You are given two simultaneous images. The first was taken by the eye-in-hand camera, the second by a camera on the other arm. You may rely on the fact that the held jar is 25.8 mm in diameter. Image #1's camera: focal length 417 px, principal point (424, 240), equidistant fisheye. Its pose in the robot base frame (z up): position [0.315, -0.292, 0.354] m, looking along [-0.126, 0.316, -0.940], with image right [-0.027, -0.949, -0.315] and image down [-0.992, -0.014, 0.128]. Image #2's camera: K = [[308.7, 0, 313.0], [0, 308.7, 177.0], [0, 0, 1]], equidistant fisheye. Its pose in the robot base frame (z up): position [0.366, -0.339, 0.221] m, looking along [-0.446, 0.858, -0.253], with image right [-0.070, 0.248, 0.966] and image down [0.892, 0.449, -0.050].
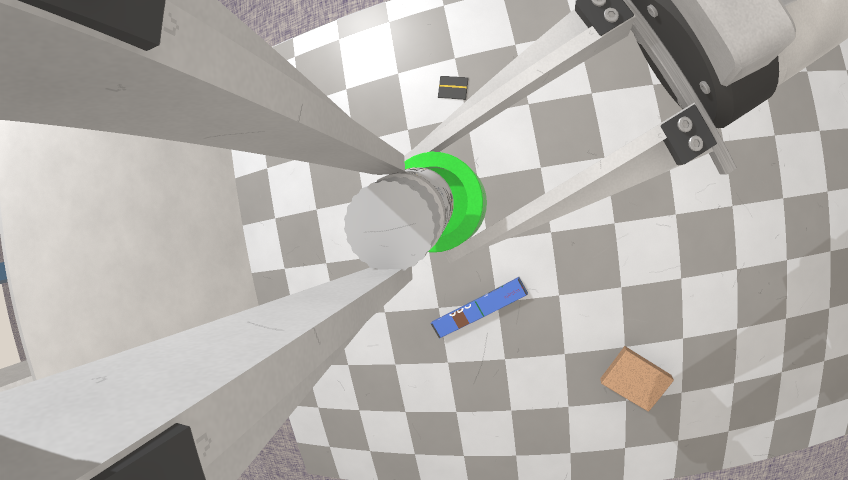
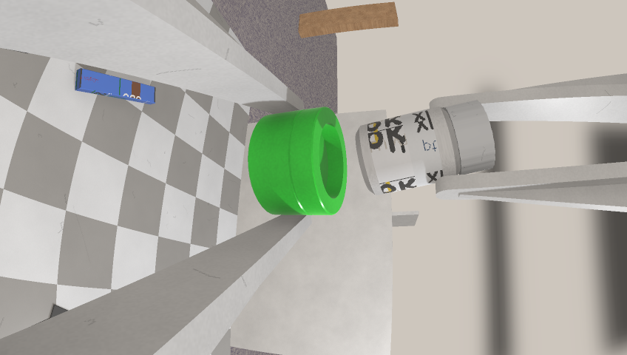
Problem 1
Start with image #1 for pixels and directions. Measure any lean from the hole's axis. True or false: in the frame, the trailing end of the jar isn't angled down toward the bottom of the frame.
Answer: False
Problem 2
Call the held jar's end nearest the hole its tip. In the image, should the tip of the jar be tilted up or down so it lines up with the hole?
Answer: down
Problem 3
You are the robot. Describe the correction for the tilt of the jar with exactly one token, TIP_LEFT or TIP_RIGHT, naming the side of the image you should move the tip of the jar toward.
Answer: TIP_RIGHT
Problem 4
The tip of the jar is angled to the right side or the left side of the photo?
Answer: It is angled to the left side.
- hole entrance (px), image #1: (432, 201)
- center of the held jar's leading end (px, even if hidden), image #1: (418, 202)
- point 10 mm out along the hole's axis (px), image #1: (426, 201)
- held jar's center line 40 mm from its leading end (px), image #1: (392, 223)
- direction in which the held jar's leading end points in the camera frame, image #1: [0.17, -0.23, 0.96]
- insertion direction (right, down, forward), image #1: [0.21, -0.07, 0.97]
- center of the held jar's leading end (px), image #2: (364, 161)
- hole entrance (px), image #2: (332, 160)
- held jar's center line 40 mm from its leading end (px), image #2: (471, 136)
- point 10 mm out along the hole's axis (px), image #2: (359, 158)
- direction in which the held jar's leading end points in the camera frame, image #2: [-0.92, 0.21, 0.33]
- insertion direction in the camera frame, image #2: [-0.93, 0.05, 0.37]
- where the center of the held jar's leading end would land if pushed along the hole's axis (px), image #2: (334, 163)
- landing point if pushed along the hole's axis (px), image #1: (425, 202)
